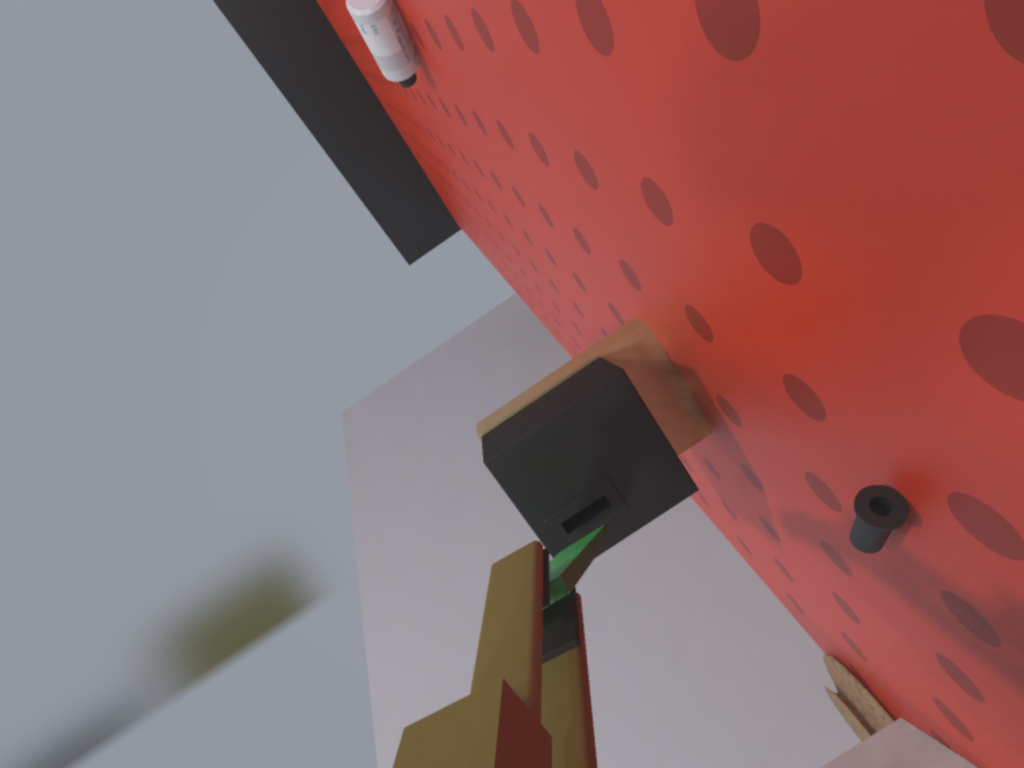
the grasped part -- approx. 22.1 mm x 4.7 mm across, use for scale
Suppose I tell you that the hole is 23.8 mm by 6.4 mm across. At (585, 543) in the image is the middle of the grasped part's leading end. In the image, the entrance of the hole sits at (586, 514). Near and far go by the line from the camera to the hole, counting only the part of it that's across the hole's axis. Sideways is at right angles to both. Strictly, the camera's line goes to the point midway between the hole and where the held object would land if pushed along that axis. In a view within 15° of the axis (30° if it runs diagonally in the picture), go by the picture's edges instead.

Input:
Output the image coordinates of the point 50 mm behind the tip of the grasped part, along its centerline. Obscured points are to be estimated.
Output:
(561, 569)
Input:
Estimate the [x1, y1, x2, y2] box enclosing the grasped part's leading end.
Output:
[560, 524, 611, 561]
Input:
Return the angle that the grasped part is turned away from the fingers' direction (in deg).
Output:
26 degrees
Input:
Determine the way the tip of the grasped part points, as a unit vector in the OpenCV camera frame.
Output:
[0.28, 0.10, 0.95]
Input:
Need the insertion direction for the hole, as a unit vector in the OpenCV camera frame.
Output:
[-0.08, -0.20, 0.98]
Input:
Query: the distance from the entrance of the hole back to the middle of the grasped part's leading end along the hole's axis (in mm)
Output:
20 mm
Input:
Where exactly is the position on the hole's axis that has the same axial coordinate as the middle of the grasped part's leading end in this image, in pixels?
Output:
(596, 534)
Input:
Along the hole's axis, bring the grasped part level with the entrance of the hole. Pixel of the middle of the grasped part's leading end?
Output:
(576, 522)
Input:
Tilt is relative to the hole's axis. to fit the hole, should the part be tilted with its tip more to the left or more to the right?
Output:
left
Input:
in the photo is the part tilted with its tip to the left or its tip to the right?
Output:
right
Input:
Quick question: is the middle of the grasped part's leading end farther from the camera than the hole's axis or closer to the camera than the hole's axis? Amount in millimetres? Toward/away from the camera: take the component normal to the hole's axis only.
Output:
Farther, 1 mm
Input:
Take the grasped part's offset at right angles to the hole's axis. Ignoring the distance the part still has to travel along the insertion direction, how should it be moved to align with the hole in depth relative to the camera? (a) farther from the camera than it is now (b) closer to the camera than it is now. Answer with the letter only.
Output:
b
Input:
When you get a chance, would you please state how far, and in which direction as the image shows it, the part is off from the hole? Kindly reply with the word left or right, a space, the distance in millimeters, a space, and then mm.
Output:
left 5 mm
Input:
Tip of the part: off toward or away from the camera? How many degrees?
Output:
Away, 25°
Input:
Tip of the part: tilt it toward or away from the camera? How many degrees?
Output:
Toward, 25°
